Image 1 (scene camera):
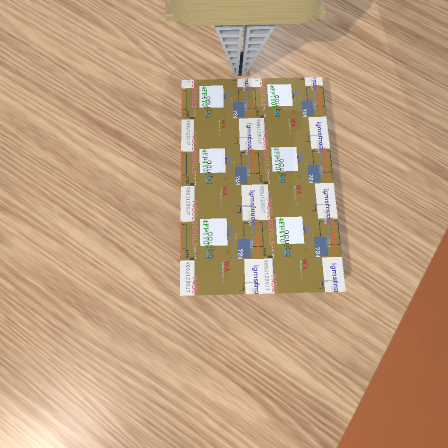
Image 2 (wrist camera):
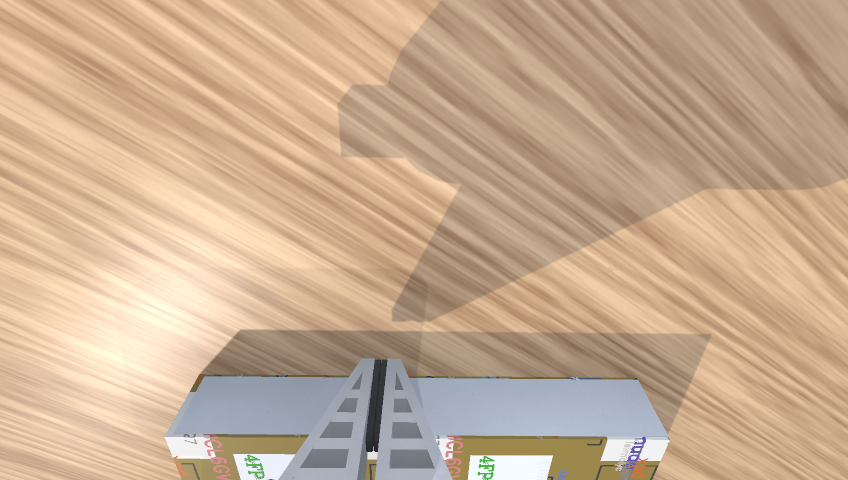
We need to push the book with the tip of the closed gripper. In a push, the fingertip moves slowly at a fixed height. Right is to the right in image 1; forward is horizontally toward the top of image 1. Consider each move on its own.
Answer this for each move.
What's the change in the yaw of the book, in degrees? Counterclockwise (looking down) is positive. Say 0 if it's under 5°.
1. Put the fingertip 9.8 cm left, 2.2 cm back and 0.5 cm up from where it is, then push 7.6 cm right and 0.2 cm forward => -15
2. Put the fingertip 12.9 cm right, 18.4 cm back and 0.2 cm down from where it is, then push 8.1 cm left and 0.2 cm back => -17
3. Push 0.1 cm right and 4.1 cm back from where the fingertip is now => 0
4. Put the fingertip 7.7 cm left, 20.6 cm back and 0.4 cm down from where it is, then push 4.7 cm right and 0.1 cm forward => 12
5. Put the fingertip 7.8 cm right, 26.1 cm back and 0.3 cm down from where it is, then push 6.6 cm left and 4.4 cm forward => -10
